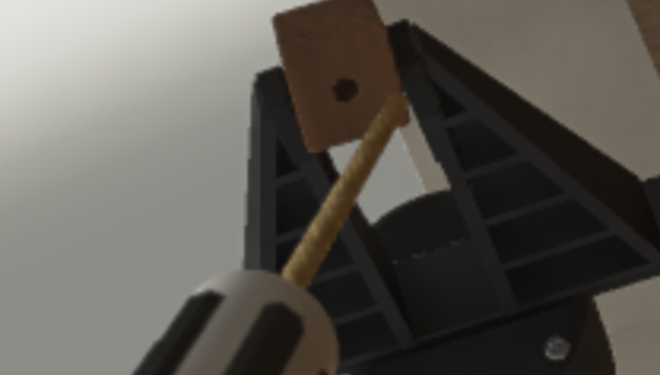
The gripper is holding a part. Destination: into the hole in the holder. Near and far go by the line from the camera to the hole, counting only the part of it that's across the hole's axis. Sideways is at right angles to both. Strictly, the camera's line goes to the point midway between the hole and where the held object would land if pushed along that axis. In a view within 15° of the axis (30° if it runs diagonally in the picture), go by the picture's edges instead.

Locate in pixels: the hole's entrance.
(346, 89)

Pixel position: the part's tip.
(398, 101)

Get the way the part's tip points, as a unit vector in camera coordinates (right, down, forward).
[0.35, -0.37, 0.86]

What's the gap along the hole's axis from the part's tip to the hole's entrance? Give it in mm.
10.7 mm

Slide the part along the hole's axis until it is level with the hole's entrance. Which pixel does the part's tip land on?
(389, 81)

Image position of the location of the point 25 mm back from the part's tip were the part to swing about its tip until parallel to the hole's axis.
(421, 156)

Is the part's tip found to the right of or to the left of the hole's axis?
Right

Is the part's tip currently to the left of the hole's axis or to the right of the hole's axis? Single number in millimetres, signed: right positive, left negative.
6.8

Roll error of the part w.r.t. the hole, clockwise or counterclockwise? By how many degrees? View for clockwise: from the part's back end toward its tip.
Hard to tell from this view: probably between 25° clockwise and 11° counterclockwise. A closer look or another angle would help.

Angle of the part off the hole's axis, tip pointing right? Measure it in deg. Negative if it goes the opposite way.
17

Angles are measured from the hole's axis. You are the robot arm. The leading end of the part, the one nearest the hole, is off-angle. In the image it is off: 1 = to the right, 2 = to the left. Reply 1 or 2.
1

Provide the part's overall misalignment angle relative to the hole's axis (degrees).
18

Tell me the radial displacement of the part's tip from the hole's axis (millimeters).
6.9
